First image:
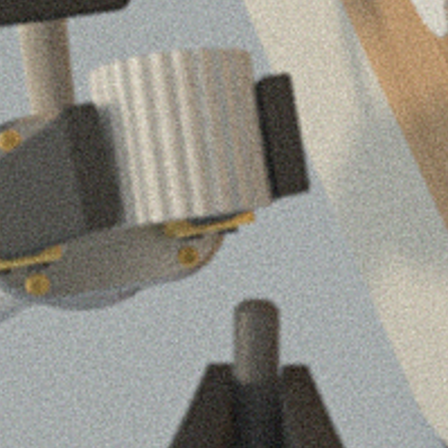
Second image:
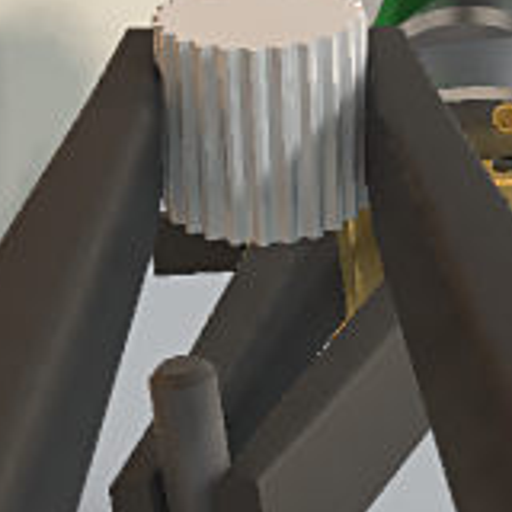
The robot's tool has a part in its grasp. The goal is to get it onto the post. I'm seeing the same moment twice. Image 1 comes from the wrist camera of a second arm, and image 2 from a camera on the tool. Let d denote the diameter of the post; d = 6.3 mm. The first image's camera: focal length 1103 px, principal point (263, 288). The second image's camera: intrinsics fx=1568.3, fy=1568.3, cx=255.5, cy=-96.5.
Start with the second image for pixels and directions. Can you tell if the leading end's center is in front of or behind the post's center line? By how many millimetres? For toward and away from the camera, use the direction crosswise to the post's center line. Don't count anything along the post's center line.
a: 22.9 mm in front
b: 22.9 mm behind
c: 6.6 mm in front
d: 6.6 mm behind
d

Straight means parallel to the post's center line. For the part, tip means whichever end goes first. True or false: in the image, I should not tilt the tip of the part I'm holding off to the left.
True

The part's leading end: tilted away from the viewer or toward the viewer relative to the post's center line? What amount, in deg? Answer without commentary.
9 deg away

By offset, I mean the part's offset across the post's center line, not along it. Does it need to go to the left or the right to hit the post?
left

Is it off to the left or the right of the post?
right
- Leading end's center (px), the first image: (192, 217)
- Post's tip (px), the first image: (256, 301)
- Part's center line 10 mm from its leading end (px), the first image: (180, 135)
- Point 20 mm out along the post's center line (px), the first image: (255, 149)
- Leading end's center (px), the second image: (266, 196)
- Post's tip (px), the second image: (180, 364)
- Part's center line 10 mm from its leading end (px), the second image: (262, 98)
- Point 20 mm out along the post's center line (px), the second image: (147, 155)
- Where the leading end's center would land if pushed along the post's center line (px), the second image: (284, 318)
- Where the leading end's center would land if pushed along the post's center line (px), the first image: (194, 316)
